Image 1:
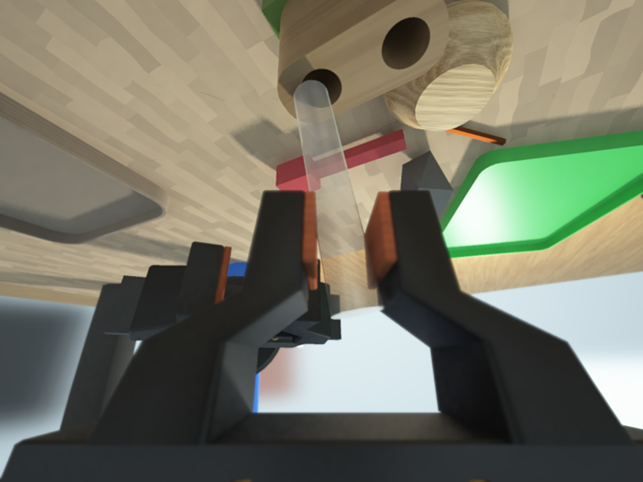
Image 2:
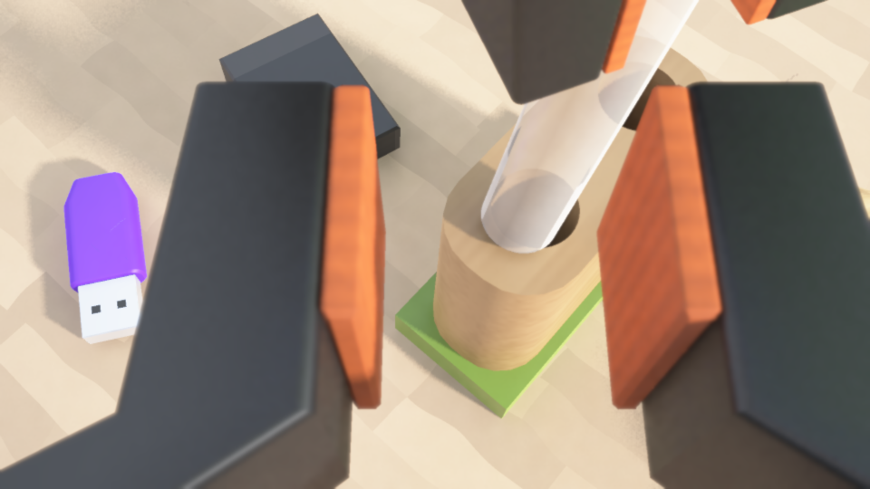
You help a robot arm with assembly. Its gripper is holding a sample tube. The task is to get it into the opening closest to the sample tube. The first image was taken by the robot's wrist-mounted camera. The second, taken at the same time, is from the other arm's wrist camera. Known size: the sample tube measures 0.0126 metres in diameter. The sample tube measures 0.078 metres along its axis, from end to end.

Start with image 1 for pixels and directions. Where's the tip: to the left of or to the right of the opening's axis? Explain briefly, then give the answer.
Tip at (310, 95), opening at (321, 89)
Gap along the axis ≈ 0.8 mm
Pushed straight in, it lands at (310, 94)
Its miss has a component of 11.2 px to the left
Scale that way ≈ 2.76 px/mm
Offset = 11.2 / 2.76 = 4.1 mm
Final answer: left
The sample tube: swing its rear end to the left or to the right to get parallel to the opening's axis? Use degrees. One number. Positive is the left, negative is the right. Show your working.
Tip at (310, 95)
50 mm back along its center line: (335, 212)
If it were straight, that would be at (314, 213)
The difference has a component of 21.1 px to the right
At about 3.55 px/mm, that's 21.1 / 3.55 = 5.9 mm
Its rear end leans asin(5.9 / 50) = 7° that way, so its tip points to the left
Final answer: 7
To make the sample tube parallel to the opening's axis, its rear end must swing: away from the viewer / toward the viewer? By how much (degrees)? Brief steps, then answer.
Tip at (310, 95)
50 mm back along its center line: (335, 212)
If it were straight, that would be at (314, 213)
The difference has a component of 0.5 px away from the viewer
At about 1.84 px/mm, that's 0.5 / 1.84 = 0.3 mm
Its rear end leans asin(0.3 / 50) = 0° that way
Final answer: 0 degrees
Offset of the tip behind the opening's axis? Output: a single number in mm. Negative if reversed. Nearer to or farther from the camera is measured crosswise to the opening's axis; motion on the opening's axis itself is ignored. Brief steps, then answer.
Image 1: tip at (310, 95), opening at (321, 89)
Image 2: tip at (517, 221), opening at (535, 207)
Let g be the gap along the axis, d the offset away from image 1's camera, and s the offset to the right in image 1
s ≈ -4.0 mm
In image 1 it looks 1.6 mm out along the axis: 0.57 g + 0.82 d + 0.03 s = 1.6
In image 2 it looks -3.0 mm out along the axis: 0.47 g - 0.66 d + 0.58 s = -3.0
Solving: g = 0.8 mm, d = 1.6 mm
Final answer: 1.6
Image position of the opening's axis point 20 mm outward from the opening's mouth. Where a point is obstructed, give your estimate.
(323, 129)
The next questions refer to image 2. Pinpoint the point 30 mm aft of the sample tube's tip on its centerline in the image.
(572, 114)
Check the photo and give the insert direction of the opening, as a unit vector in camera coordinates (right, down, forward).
[-0.04, 0.41, 0.91]
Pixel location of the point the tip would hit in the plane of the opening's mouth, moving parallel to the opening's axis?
(517, 223)
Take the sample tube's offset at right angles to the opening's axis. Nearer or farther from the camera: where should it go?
farther
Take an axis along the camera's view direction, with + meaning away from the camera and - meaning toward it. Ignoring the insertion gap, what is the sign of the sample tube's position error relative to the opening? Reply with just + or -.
-
